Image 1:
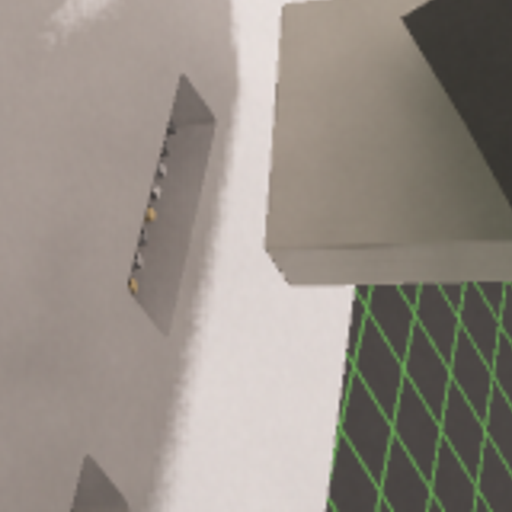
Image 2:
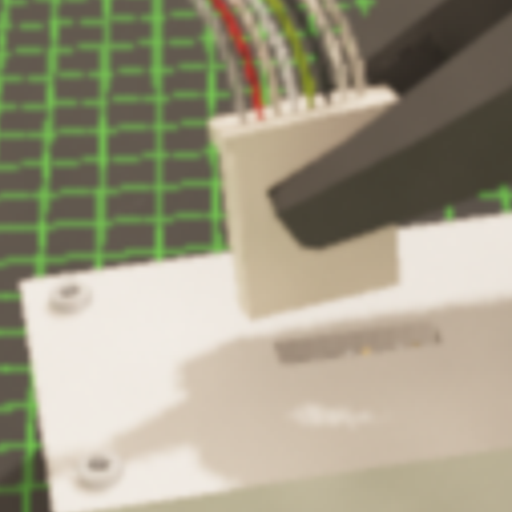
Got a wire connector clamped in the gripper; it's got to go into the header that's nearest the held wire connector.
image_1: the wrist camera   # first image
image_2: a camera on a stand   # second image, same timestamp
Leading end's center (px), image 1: (283, 139)
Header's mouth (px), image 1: (174, 198)
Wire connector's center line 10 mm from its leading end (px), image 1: (446, 126)
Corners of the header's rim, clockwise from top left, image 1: (181, 70), (217, 119), (167, 341), (126, 288)
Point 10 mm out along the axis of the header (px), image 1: (318, 170)
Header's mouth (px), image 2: (357, 342)
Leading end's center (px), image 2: (320, 297)
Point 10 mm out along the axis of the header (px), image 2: (354, 272)
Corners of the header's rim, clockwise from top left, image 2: (273, 341), (433, 319), (441, 342), (279, 366)
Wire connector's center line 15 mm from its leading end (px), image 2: (309, 177)
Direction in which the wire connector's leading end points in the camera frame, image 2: [0.08, 0.85, 0.51]
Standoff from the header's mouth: 6.8 mm
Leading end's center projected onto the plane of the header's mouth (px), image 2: (322, 344)
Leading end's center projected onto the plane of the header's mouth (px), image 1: (189, 158)
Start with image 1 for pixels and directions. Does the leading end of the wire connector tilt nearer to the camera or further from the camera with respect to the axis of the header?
Nearer
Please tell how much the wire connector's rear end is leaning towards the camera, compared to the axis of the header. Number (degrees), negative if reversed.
-7
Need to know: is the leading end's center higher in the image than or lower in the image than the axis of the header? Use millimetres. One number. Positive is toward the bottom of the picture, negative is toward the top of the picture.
-2.3
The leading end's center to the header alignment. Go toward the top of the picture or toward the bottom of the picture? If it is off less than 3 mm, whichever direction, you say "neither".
neither
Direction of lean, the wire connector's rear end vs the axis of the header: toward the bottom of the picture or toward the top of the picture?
Down
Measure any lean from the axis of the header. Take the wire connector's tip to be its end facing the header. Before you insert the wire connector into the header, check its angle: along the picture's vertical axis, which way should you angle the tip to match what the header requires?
Down
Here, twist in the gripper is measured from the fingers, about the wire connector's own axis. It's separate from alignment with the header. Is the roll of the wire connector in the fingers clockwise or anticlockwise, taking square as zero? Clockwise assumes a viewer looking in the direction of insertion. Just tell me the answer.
Anticlockwise
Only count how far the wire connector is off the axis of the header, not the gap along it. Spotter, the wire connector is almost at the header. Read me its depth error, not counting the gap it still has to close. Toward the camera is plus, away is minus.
-3.4 mm
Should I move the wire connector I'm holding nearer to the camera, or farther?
I should move it nearer.
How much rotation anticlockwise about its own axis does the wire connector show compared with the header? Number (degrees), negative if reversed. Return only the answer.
11
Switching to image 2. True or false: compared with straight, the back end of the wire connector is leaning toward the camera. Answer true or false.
false
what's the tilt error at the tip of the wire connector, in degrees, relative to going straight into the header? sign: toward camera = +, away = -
+10°
